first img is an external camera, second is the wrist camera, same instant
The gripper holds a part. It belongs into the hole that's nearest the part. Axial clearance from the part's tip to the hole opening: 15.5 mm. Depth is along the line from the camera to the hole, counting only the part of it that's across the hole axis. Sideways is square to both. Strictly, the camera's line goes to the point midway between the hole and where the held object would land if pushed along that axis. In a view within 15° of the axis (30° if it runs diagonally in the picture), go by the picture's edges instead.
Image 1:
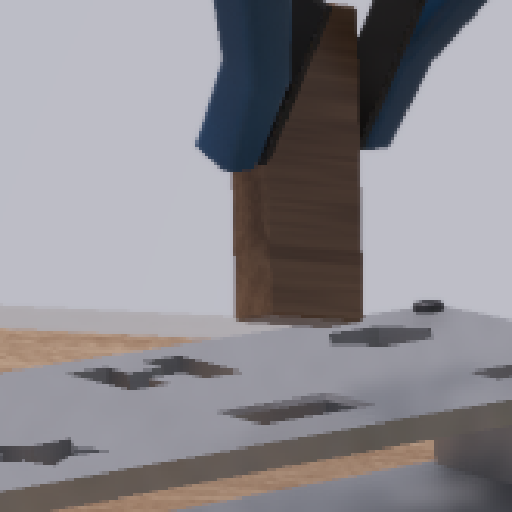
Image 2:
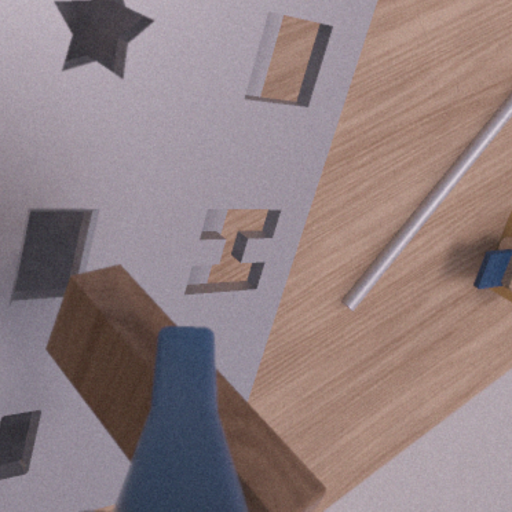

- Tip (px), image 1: (299, 321)
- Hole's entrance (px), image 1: (295, 408)
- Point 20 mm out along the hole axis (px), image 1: (287, 299)
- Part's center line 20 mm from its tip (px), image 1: (297, 211)
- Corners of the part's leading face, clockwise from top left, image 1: (239, 321), (272, 315), (359, 322), (326, 328)
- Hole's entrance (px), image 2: (54, 258)
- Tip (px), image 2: (81, 304)
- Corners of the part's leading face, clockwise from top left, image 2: (70, 275), (115, 264), (90, 330), (46, 344)
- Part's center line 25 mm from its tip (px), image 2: (156, 395)
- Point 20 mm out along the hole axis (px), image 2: (92, 306)
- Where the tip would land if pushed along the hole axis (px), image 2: (52, 267)
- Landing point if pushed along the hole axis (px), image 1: (306, 406)
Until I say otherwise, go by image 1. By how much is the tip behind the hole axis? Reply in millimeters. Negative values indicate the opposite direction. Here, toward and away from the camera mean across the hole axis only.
1.2
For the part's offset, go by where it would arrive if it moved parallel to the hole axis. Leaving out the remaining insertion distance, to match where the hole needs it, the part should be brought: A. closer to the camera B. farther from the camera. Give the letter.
A
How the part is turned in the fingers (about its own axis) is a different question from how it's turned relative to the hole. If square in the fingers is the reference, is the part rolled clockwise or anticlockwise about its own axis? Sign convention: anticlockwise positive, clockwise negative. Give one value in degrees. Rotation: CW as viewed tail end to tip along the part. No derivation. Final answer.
-13
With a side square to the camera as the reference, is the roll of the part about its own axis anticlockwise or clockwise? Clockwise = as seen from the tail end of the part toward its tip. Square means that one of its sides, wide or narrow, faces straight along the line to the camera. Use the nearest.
Anticlockwise
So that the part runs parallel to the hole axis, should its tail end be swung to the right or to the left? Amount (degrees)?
3 deg left
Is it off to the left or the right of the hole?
right
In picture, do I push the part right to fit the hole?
No
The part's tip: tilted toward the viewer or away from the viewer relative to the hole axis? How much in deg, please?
17 deg toward
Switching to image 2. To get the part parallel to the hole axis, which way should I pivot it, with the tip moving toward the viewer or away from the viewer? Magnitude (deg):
17 deg away
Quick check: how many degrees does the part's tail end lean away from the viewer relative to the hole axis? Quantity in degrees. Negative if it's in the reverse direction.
17
